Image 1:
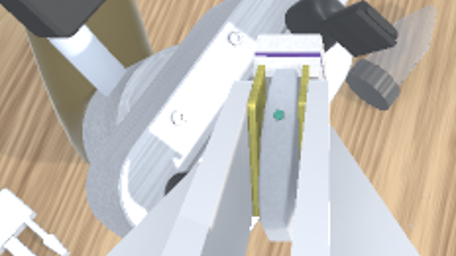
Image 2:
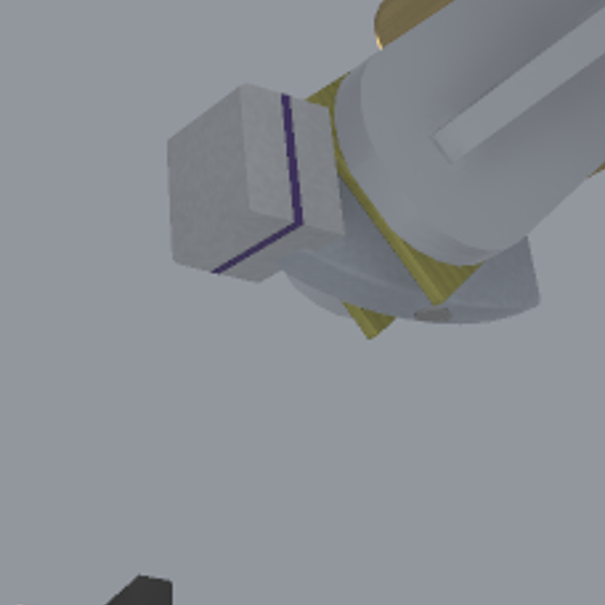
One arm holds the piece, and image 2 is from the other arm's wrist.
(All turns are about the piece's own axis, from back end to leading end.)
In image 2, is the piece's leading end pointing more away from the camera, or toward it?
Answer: toward
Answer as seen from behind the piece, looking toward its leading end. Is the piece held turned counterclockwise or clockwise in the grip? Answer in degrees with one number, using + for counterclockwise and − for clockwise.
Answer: 4
